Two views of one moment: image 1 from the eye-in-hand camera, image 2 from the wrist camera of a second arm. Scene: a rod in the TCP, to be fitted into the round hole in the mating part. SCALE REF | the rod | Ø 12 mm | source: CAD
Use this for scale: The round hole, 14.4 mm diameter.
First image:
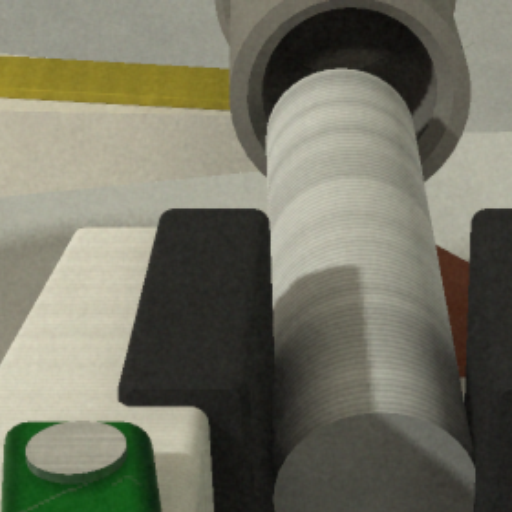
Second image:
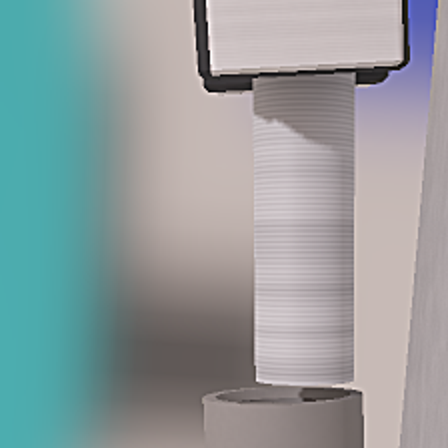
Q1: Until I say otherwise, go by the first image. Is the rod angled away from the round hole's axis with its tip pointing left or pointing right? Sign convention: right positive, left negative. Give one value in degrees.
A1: 0
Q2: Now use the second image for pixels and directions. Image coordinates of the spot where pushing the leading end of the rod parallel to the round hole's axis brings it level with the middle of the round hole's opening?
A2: (305, 395)
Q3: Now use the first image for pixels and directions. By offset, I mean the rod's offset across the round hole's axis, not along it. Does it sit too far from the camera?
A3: Yes.
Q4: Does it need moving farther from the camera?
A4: No.
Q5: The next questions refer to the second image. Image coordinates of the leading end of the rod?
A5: (304, 380)
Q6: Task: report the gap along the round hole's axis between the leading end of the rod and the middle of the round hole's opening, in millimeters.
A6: 2 mm
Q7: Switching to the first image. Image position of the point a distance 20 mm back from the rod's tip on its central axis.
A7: (352, 259)
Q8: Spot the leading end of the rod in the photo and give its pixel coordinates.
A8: (340, 138)
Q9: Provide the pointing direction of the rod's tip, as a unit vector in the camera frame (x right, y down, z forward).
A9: [-0.06, -0.58, 0.81]
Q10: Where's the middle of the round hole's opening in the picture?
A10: (350, 98)
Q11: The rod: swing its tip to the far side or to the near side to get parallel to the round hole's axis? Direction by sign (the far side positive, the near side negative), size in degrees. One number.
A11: 1
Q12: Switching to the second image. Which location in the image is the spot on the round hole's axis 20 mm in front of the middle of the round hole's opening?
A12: (278, 229)
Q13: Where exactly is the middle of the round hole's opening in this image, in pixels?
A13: (283, 395)
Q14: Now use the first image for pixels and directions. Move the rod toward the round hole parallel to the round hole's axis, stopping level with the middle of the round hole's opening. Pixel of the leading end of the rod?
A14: (339, 129)
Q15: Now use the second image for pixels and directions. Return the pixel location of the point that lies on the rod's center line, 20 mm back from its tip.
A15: (304, 212)
